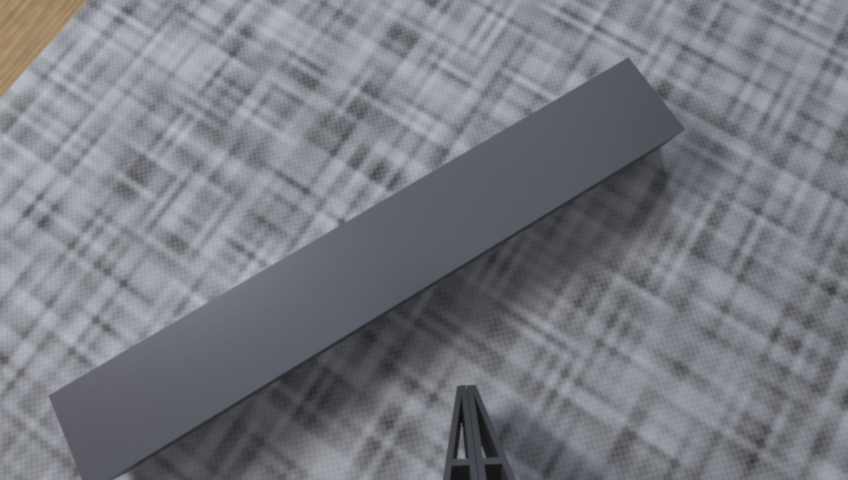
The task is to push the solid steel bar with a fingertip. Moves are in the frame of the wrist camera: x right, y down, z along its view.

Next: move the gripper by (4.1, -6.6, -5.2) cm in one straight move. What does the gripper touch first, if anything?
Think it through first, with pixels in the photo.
Path of the gripper's tip: (466, 399) to (676, 191)
Height above the table: 0.7 cm to 7.0 cm
Nothing is in the way.
Answer: Nothing
